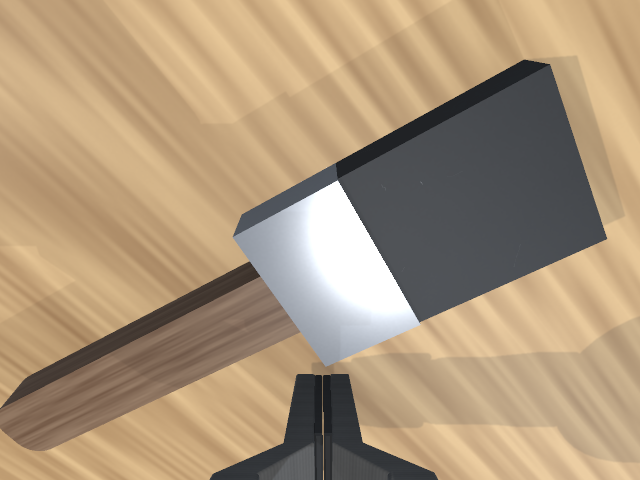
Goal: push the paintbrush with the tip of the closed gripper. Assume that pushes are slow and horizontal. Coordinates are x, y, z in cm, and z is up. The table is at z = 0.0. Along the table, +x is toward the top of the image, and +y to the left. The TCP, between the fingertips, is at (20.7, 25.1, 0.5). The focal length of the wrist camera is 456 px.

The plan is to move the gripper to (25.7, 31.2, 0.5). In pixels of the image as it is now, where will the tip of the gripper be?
(67, 248)

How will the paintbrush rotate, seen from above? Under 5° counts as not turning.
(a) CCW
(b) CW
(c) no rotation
b

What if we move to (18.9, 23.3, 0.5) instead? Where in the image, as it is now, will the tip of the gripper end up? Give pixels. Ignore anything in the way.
(382, 450)
